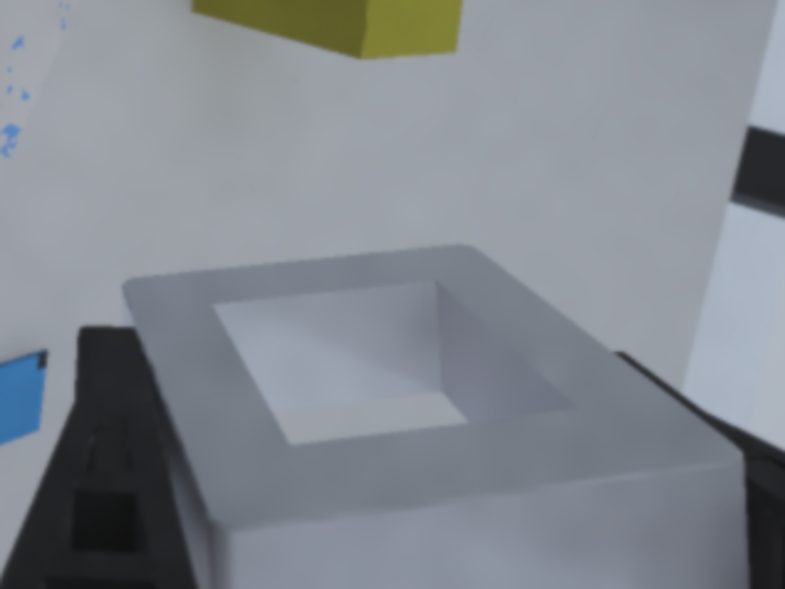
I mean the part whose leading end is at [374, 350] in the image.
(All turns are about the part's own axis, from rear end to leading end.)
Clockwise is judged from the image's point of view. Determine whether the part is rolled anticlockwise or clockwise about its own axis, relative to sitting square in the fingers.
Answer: anticlockwise
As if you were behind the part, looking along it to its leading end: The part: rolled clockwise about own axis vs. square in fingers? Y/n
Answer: yes
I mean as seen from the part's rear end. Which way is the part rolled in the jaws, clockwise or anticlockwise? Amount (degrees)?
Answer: clockwise, 6°
